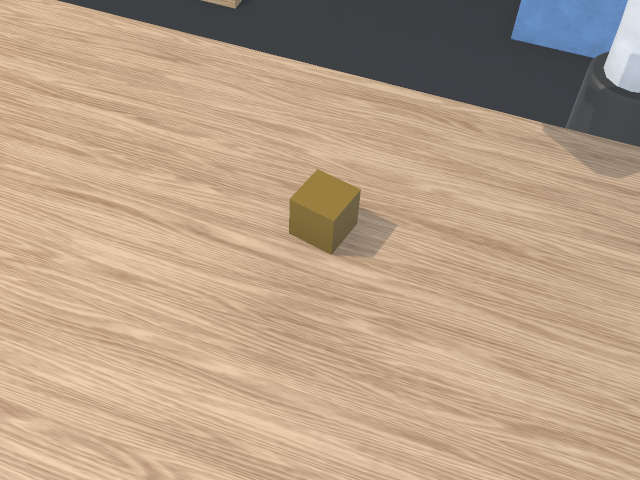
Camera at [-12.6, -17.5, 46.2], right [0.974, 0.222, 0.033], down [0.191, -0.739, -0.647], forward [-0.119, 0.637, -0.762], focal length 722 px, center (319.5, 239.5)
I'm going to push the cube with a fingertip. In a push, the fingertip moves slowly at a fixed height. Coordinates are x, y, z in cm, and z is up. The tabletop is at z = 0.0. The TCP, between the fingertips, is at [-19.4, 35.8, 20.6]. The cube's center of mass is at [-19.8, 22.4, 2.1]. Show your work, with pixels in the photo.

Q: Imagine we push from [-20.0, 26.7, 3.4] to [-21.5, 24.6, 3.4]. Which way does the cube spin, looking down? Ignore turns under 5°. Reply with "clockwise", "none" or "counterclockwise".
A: Center of mass: [324, 211]
Path: [334, 165] to [311, 179]
Looking along the push, its line passes 2.6 cm right of the center of mass.
Pushing on the right turns it counterclockwise.
Answer: counterclockwise
